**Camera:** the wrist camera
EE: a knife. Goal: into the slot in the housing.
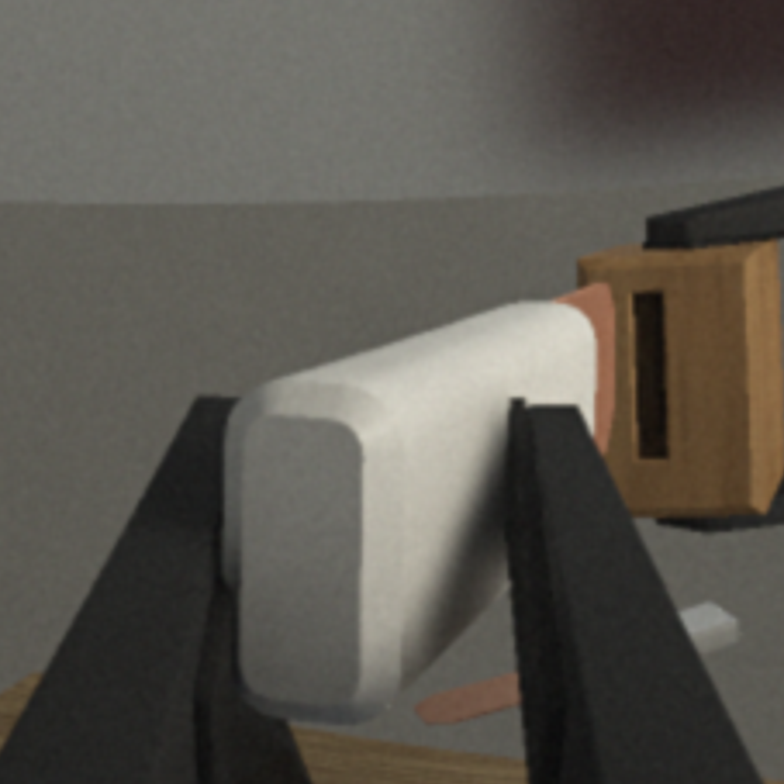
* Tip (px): (612,360)
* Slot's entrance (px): (649,376)
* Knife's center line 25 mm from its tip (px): (578,384)
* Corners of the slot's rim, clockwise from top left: (631,293), (661,292), (667,459), (636,460)
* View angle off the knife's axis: 11°
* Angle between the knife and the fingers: 27°
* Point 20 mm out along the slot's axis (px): (625,396)
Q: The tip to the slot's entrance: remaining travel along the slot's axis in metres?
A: Unclear from nearly end-on: roughly 0.0150 to 0.0410 m. A side view would settle it.
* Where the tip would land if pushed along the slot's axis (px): (644,338)
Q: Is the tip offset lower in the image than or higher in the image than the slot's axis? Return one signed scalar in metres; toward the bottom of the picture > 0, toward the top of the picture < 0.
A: -0.0058
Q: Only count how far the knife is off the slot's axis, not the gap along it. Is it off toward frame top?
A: Yes
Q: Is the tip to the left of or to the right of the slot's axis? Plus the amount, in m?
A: 0.0006 m left
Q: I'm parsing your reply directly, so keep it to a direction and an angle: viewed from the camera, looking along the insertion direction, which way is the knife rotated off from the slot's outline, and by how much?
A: clockwise 2°
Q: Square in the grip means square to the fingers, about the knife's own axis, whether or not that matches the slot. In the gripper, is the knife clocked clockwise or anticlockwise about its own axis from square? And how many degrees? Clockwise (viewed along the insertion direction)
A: 0°
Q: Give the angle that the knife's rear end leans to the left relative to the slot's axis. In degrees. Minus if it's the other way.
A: -1
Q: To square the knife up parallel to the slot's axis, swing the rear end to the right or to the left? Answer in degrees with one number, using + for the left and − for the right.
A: +1
